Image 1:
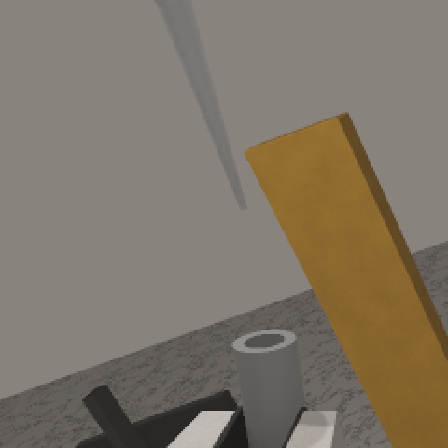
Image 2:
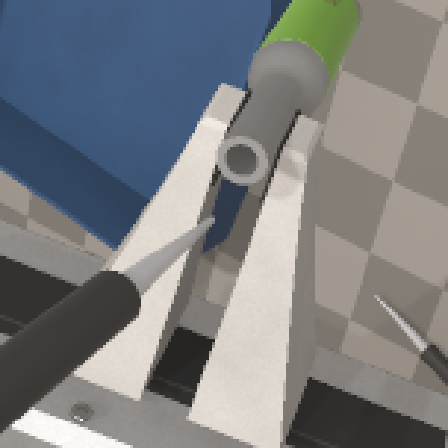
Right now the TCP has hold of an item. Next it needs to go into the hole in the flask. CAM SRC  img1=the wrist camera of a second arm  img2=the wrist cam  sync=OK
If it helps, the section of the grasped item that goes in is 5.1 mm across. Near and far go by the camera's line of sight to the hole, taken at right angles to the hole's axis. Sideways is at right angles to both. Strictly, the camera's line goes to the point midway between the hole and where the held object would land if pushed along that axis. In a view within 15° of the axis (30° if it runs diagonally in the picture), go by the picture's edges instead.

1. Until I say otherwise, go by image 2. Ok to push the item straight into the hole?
No. Tilt the item's back end 11 degrees to the right, pivoting on its tip. Shift the item 0.6 mm to the left and 1.0 mm nearer to the camera. Then guide it straight in.
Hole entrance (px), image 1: (264, 340)
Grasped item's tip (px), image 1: (244, 209)
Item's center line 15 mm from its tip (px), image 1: (209, 108)
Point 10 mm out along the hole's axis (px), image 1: (255, 282)
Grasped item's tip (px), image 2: (212, 219)
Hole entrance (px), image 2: (241, 160)
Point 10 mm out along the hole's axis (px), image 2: (228, 183)
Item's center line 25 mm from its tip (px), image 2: (141, 275)
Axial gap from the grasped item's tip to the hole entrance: 21.8 mm
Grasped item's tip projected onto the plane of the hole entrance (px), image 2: (242, 166)
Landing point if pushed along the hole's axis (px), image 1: (264, 343)
